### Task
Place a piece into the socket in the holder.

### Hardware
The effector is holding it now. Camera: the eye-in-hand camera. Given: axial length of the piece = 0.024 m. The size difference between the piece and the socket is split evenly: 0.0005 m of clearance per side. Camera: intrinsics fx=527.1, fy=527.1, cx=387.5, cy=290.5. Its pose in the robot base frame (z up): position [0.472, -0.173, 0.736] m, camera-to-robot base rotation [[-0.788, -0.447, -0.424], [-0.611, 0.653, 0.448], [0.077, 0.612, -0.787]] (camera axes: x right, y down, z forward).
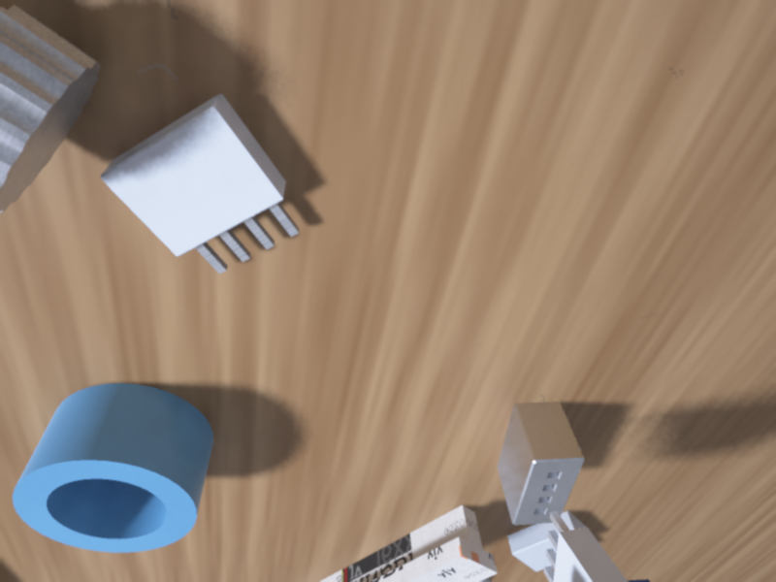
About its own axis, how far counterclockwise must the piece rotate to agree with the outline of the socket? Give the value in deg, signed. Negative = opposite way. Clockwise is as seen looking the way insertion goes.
0
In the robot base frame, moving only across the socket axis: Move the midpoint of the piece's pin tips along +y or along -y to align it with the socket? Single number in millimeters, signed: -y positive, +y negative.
1.8
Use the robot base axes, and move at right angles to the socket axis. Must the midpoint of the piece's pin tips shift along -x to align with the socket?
Yes
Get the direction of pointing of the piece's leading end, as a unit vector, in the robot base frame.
[-0.09, 0.33, -0.94]
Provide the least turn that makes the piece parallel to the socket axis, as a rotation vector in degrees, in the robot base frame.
[-19, -5, 0]
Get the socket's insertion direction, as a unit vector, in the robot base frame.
[0.00, 0.00, -1.00]
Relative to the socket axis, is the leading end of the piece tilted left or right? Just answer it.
Left
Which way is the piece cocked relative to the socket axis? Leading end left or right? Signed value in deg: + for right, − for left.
-13
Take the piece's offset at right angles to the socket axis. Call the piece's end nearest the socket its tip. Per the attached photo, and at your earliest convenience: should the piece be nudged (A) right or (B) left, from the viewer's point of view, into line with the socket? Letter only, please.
A
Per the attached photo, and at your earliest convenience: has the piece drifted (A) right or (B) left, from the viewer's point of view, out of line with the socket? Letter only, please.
B
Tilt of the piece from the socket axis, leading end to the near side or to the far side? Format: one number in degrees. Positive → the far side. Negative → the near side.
15
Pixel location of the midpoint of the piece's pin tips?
(550, 542)
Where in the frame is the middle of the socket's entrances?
(546, 494)
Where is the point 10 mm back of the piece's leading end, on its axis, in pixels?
(574, 580)
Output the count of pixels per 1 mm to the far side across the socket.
2.2
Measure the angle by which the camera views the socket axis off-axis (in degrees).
62°
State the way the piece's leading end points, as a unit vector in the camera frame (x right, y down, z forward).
[-0.20, -0.32, 0.92]
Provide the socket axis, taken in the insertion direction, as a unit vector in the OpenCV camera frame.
[-0.08, -0.61, 0.79]
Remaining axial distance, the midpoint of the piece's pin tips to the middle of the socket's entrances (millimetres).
11.1 mm
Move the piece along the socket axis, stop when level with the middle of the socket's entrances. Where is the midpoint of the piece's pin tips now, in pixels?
(535, 495)
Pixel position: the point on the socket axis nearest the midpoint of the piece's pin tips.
(562, 541)
